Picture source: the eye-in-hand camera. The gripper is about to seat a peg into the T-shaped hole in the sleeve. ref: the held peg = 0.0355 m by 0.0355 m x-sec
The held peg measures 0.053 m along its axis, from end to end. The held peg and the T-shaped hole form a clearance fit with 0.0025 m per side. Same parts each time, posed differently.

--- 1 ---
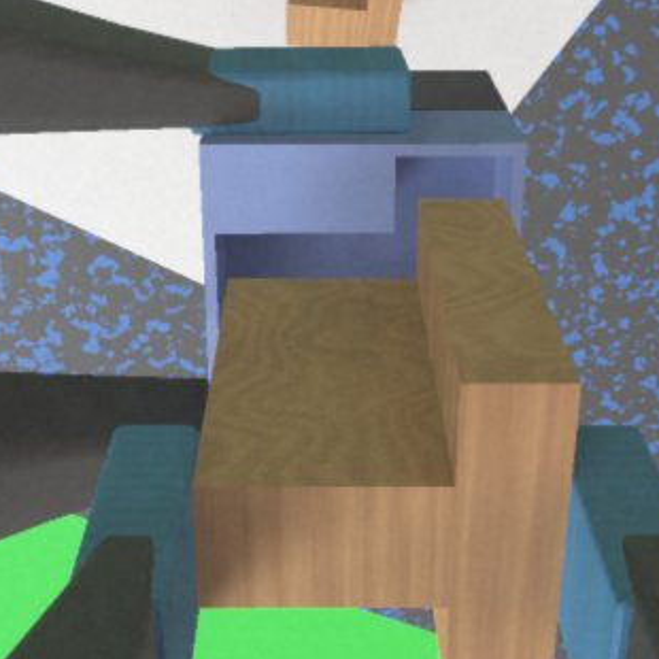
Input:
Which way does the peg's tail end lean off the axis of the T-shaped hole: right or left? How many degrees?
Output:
0°
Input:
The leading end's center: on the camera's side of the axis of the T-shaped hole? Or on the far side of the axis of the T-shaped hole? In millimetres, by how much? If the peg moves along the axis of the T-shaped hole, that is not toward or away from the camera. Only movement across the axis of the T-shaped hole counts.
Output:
0.0 mm
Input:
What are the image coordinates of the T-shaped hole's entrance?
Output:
(360, 296)

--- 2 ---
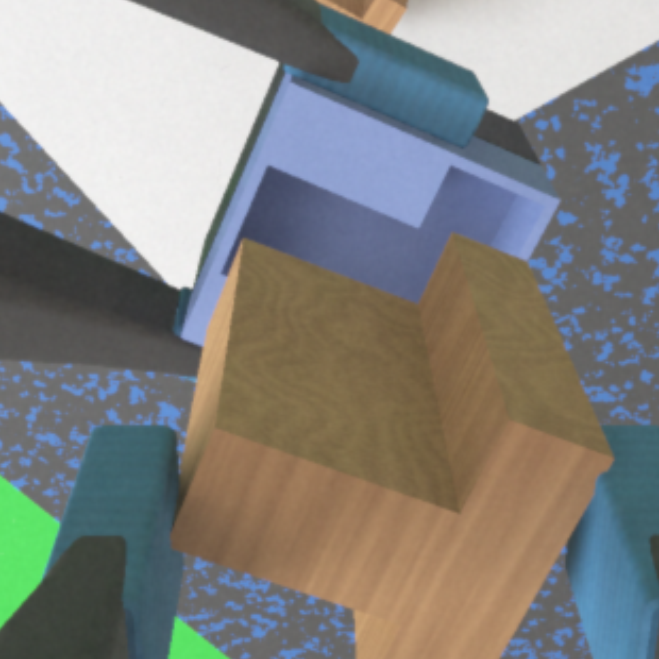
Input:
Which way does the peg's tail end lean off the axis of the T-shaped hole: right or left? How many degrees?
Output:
0°
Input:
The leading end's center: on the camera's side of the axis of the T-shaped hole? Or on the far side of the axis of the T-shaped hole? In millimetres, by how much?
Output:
2.2 mm to the camera's side
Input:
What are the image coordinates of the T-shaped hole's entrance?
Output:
(365, 270)

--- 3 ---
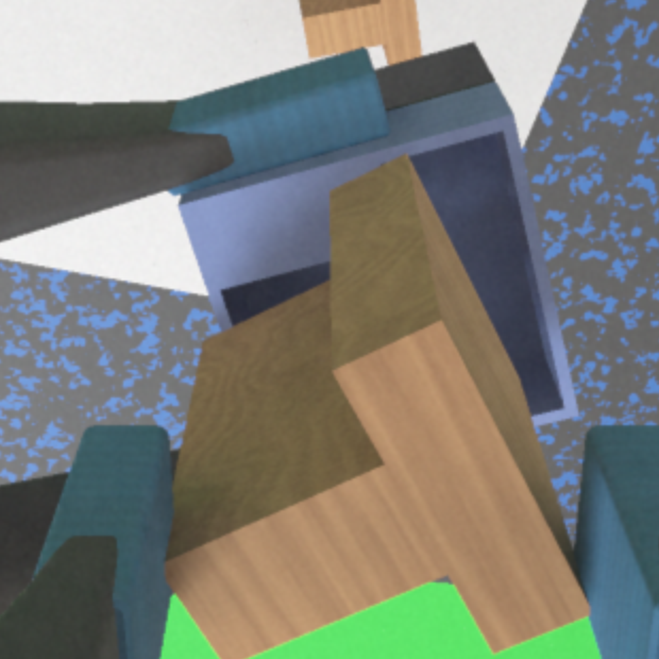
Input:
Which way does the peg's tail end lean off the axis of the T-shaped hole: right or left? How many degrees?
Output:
0°
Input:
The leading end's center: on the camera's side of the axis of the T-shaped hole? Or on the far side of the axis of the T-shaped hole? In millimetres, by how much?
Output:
1.2 mm to the far side
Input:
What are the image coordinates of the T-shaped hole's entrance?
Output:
(386, 315)

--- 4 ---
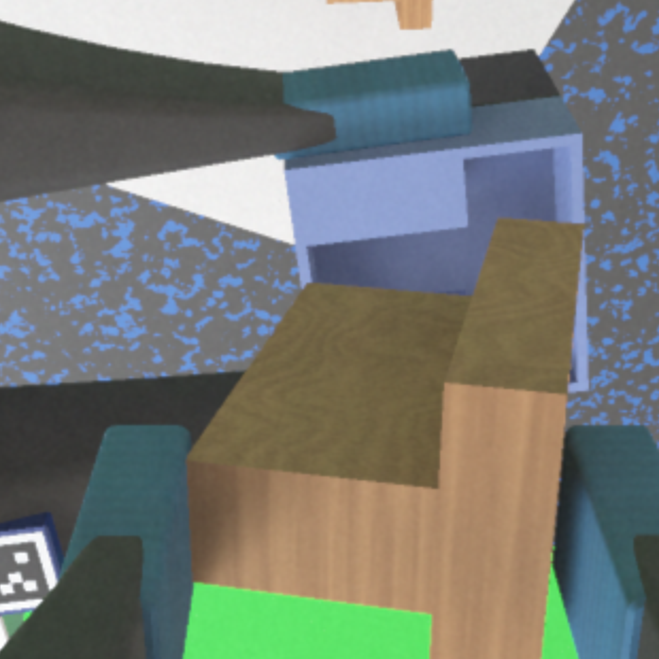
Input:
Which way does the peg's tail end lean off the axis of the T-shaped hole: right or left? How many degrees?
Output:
11° left
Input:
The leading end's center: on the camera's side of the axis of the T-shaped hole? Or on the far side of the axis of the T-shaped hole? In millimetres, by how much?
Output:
6.3 mm to the camera's side
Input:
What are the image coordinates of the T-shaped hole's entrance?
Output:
(443, 285)

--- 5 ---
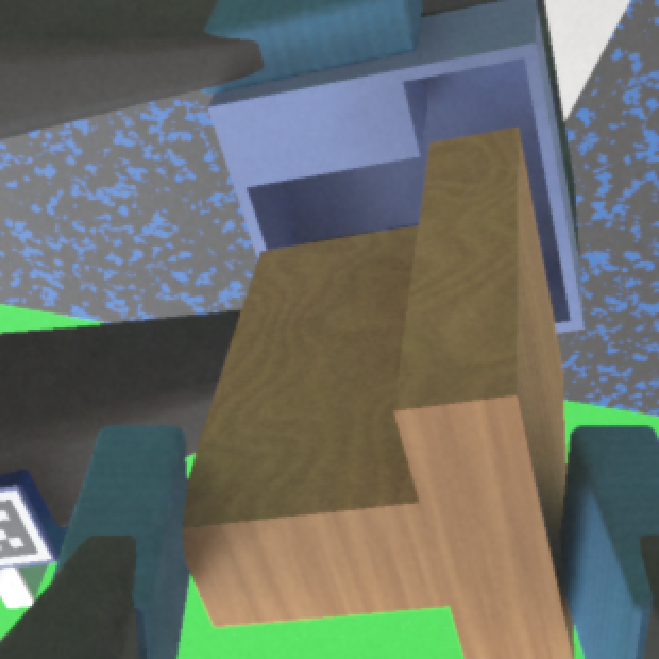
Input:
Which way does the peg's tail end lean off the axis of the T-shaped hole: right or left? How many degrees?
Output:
0°
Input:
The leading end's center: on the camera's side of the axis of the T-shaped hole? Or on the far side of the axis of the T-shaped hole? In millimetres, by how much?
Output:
0.3 mm to the camera's side
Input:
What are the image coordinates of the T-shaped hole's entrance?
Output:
(403, 222)

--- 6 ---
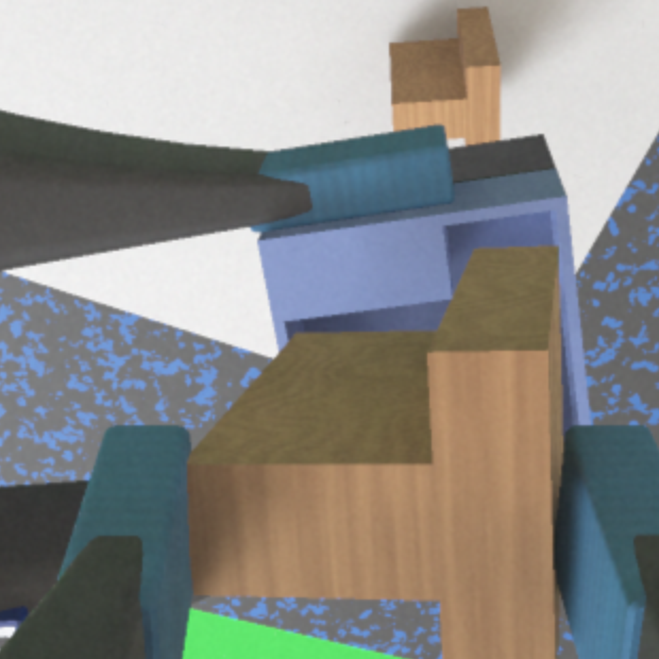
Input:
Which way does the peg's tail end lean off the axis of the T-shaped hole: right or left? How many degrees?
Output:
6° left
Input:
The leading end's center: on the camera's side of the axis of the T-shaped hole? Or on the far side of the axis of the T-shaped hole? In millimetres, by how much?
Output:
3.1 mm to the camera's side
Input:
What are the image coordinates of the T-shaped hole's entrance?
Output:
(430, 363)

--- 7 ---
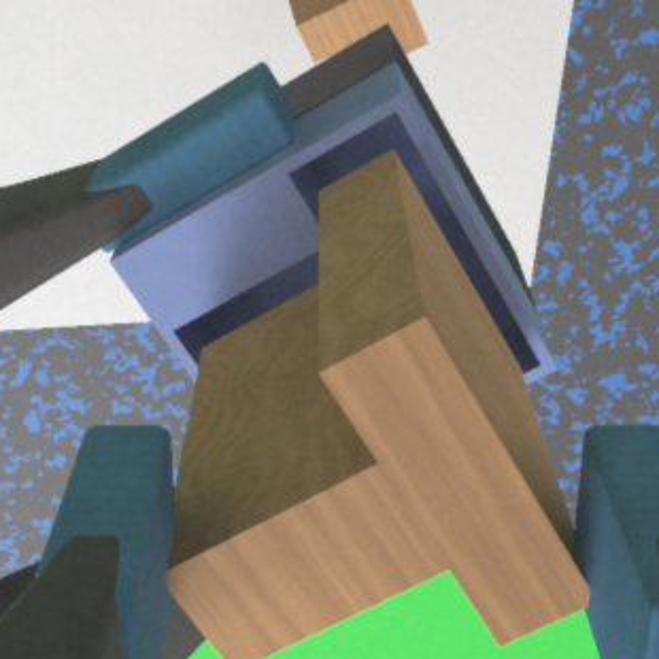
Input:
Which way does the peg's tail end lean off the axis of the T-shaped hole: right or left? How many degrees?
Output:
1° right
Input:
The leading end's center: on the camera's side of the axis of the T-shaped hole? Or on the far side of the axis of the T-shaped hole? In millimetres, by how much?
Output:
1.2 mm to the far side
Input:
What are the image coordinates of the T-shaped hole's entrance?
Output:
(337, 316)

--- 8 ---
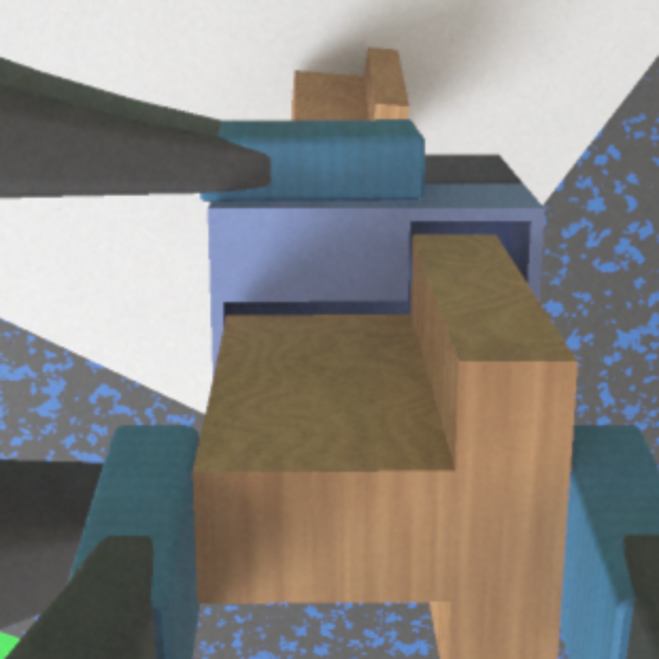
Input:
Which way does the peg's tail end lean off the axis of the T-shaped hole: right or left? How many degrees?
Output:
1° right
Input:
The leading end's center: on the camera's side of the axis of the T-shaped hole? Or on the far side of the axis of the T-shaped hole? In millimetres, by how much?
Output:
0.9 mm to the camera's side
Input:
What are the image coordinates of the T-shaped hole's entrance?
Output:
(373, 368)
